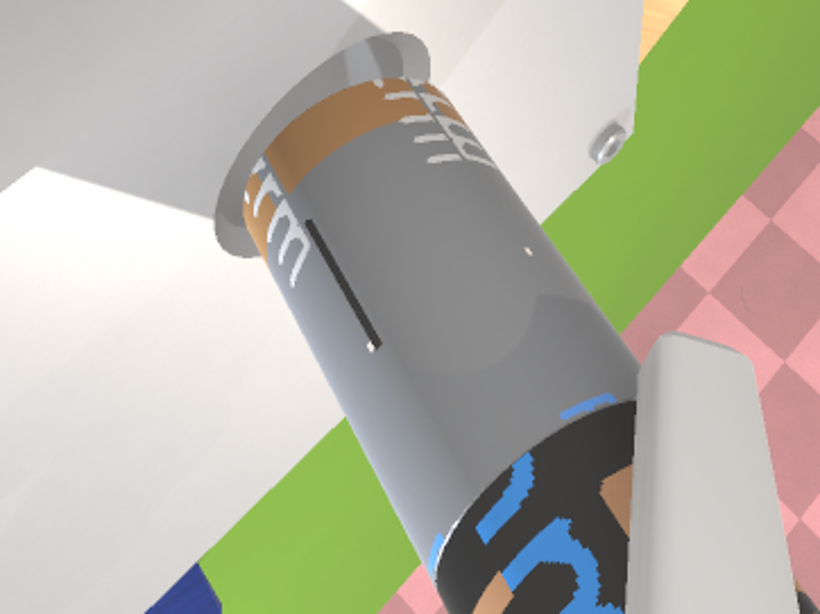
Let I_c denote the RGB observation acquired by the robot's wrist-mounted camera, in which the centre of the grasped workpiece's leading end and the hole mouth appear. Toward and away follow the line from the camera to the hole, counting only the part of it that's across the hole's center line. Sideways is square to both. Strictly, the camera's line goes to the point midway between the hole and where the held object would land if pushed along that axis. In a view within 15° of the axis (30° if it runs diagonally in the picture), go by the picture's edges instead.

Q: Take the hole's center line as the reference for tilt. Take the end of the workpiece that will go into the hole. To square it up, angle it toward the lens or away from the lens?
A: Toward the lens
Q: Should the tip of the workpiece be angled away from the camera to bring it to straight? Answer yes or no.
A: no
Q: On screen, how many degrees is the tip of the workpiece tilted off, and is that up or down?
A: 11°, up
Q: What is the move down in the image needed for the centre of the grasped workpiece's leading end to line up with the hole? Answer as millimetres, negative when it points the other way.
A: 0.1
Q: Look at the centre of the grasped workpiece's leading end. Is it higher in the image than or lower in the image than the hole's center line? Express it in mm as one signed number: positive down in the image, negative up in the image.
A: -0.1
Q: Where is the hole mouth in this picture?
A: [329, 145]
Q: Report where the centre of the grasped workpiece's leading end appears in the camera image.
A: [352, 165]
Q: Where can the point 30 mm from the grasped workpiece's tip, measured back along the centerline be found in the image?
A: [542, 471]
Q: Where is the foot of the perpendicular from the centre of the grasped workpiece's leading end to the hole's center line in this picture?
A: [351, 166]
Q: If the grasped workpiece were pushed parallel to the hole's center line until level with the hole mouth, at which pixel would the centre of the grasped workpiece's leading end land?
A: [330, 144]
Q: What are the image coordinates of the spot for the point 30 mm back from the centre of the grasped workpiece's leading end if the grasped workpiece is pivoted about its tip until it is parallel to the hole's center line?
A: [632, 426]
